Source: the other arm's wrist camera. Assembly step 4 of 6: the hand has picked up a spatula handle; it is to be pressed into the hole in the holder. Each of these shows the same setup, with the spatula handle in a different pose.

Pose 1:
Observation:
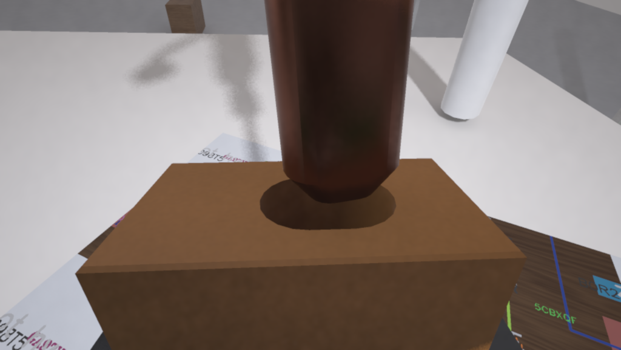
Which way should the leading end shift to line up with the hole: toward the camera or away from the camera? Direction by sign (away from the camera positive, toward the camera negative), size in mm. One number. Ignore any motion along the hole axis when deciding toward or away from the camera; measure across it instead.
0
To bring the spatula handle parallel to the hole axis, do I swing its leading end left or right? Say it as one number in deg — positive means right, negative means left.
-2.7
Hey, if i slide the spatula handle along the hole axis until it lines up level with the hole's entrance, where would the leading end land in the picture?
[340, 200]
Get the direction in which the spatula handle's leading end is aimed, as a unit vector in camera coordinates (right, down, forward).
[0.05, 0.88, 0.48]

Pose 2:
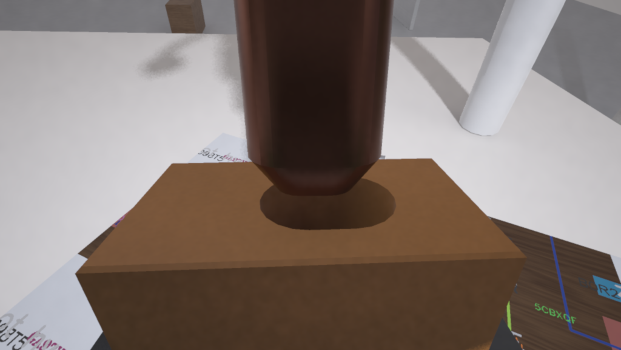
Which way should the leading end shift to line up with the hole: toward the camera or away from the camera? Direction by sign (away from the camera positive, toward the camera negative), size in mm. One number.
4
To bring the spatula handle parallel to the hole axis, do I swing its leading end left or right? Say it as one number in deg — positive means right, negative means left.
-0.4
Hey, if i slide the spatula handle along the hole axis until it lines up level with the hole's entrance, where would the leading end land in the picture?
[314, 217]
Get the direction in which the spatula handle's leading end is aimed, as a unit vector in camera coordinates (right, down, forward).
[0.00, 0.93, 0.38]

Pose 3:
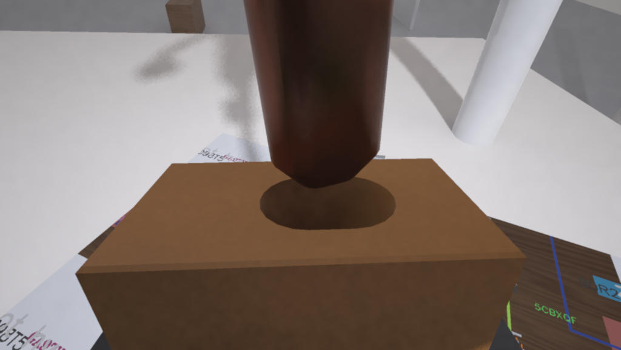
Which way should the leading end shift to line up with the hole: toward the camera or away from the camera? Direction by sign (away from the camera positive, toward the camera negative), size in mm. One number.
-3
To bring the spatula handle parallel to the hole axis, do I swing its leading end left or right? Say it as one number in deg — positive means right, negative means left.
-2.5
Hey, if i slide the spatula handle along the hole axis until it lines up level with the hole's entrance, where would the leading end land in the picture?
[326, 188]
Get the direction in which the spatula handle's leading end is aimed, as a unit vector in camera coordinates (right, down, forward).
[0.05, 0.79, 0.61]
